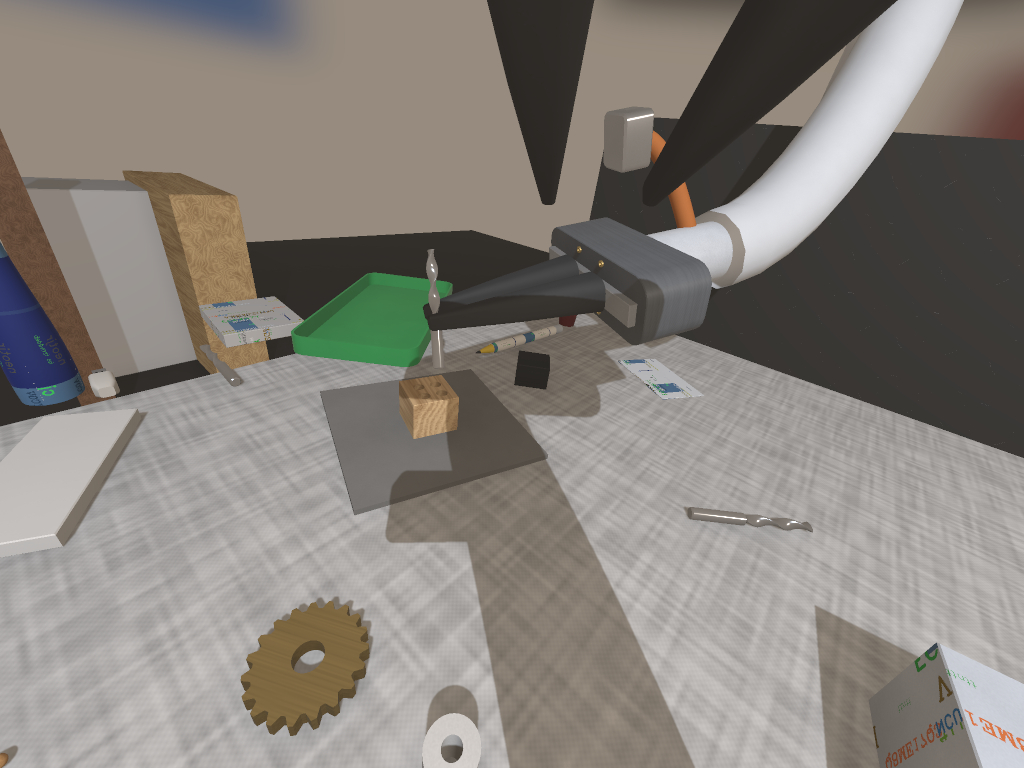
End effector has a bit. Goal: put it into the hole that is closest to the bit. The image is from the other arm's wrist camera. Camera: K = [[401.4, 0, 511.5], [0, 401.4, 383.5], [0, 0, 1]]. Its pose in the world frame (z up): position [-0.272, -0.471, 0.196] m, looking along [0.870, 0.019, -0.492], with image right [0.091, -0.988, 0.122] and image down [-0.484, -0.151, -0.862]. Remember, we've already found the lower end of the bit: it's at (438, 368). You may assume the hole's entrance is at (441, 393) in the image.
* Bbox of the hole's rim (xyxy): [435, 390, 447, 396]
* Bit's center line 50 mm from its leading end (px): (434, 297)
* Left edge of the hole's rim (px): (435, 392)
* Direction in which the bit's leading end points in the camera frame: [0.04, 0.99, 0.13]
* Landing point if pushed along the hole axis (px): (438, 394)

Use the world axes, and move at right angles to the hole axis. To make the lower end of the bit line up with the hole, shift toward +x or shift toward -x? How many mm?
+x, 3.0 mm

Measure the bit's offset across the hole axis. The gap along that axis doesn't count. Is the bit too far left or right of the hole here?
left

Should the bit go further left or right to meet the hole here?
right

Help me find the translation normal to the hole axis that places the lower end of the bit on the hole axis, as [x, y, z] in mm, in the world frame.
[3.0, -2.1, 0.0]

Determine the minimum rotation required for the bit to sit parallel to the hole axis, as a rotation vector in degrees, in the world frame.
[11, -21, 0]

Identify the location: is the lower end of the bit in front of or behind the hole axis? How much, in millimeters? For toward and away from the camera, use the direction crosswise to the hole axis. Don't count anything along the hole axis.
In front, 2.5 mm

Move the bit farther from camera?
Yes

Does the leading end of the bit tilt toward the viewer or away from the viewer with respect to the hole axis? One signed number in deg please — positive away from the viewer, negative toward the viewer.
-23

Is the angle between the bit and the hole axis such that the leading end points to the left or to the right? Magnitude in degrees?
Right, 6°
